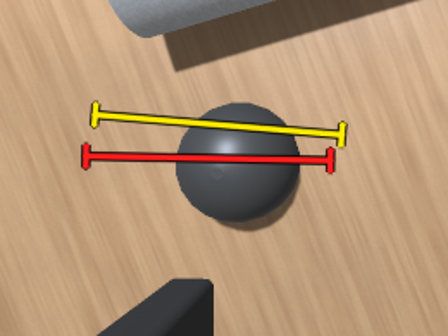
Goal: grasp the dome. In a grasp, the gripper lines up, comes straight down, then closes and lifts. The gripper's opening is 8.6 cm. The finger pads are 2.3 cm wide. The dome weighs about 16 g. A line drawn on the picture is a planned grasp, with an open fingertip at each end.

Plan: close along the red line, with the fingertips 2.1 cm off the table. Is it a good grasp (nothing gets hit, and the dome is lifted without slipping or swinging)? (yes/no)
no
